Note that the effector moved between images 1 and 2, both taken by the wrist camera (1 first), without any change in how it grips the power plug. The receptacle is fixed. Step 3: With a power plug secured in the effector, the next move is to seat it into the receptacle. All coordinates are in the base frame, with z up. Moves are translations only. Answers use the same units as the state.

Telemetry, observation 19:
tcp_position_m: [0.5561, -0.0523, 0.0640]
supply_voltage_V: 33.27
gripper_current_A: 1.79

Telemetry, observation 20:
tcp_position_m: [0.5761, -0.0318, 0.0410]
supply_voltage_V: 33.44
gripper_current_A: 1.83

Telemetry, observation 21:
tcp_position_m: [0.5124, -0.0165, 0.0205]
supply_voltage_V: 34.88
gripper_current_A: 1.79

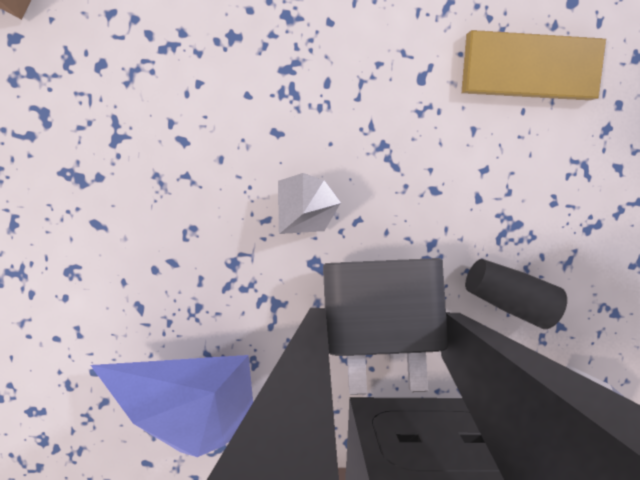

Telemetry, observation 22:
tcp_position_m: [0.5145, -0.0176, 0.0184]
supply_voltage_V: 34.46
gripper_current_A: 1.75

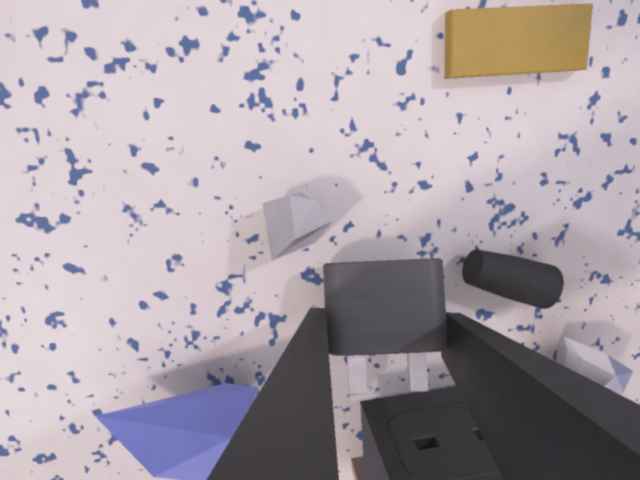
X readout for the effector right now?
0.5145 m
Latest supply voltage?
34.46 V
